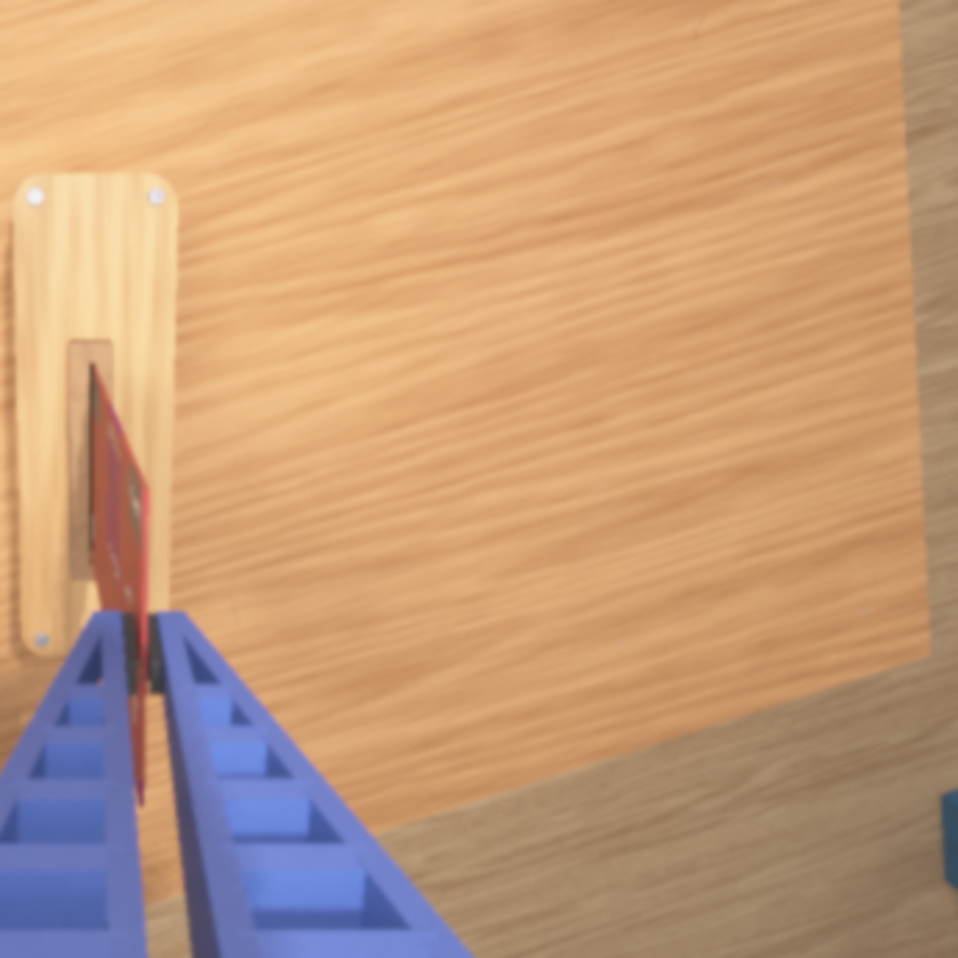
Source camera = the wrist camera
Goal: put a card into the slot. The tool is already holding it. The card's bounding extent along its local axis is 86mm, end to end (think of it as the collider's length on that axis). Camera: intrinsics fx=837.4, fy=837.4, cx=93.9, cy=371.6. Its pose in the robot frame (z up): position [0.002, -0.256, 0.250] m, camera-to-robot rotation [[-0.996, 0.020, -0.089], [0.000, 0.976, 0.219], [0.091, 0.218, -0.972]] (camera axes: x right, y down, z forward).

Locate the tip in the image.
[94, 470]

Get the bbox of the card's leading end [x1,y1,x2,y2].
[92, 372, 96, 564]

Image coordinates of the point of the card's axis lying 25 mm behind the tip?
[104, 507]

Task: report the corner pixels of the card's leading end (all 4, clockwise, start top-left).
[92, 372], [96, 372], [96, 564], [92, 564]

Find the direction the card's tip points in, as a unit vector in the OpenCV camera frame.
[-0.09, -0.22, 0.97]

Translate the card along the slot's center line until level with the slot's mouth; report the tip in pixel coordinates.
[93, 465]

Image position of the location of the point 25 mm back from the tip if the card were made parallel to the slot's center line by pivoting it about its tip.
[104, 507]

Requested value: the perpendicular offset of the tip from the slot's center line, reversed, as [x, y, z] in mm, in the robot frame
[0.2, 0.0, 0.0]

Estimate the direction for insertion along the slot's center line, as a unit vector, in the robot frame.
[0.00, 0.00, -1.00]

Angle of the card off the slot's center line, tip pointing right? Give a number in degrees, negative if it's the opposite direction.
0

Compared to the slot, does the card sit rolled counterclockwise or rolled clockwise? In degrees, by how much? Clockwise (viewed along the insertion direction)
0°

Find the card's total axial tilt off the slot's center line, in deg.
0°
